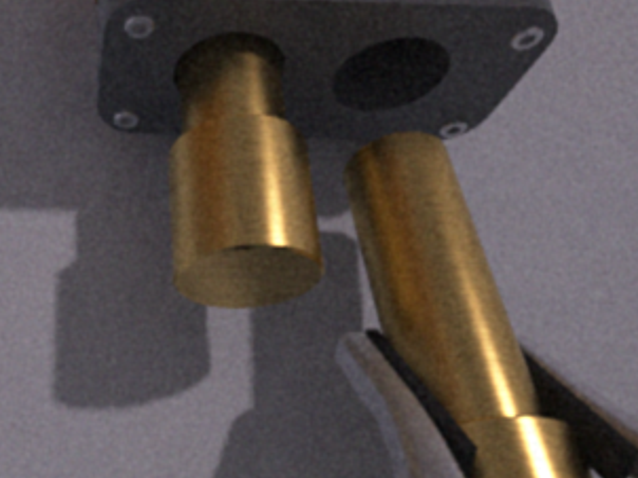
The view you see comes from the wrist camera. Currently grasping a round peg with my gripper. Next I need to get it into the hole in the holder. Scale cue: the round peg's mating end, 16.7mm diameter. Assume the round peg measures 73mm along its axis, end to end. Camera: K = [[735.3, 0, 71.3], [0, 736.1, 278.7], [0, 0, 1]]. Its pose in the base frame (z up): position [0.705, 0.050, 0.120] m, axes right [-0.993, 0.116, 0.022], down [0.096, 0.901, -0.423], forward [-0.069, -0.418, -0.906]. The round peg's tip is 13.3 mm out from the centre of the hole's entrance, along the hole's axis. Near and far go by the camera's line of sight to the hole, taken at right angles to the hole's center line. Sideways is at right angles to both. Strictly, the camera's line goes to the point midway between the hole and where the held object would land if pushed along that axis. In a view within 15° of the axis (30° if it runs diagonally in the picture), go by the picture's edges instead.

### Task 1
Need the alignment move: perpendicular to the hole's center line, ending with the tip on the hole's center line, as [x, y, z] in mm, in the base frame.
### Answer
[0.5, -0.1, 5.5]
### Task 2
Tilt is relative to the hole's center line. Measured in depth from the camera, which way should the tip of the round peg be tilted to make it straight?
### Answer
Toward the camera
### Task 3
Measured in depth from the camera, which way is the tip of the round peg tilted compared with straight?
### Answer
Away from the camera
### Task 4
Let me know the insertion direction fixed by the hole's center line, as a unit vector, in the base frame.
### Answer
[-0.13, -0.99, 0.00]
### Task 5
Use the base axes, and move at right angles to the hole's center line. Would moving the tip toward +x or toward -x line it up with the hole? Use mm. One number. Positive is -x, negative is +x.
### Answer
-0.5
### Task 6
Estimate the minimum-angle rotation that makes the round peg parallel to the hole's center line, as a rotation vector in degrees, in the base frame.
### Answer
[-8, 1, -1]
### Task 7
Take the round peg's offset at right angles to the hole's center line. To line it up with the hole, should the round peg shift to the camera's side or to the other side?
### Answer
the camera's side
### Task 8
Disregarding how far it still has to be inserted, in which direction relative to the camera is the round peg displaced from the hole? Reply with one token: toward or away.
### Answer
away
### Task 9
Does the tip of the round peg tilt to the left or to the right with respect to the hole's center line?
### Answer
left
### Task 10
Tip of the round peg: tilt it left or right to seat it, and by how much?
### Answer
Right by 4°
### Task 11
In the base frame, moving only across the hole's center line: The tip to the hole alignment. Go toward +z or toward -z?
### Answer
+z
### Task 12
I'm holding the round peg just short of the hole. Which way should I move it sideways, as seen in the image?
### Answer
Right.
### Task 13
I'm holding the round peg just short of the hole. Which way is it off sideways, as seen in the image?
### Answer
Left.
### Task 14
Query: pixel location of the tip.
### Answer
[391, 160]
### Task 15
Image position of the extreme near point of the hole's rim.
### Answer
[382, 41]
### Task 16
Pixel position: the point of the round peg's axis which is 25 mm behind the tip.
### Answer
[430, 284]
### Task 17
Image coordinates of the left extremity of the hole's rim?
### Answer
[332, 92]
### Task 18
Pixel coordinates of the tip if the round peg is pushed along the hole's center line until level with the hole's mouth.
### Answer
[379, 97]
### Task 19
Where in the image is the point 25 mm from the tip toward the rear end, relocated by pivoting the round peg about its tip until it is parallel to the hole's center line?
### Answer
[418, 294]
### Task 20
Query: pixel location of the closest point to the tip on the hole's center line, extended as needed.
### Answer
[402, 140]
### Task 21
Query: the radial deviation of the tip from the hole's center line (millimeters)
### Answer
5.6 mm
